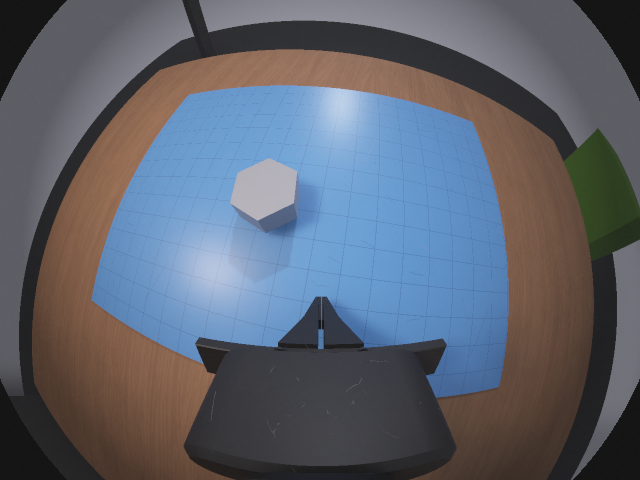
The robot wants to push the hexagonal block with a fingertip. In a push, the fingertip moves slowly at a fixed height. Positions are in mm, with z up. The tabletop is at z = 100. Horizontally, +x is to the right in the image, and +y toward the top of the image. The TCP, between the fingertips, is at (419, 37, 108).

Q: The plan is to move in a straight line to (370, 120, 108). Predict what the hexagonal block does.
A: It slides, and turns clockwise by about 25° (seen from above).

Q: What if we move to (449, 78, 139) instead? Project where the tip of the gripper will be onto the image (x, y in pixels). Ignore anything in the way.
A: (371, 226)

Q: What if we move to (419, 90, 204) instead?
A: (320, 123)

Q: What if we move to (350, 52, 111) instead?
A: (225, 275)

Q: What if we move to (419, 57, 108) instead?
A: (321, 271)

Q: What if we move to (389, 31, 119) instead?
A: (273, 308)

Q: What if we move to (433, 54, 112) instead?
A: (342, 275)
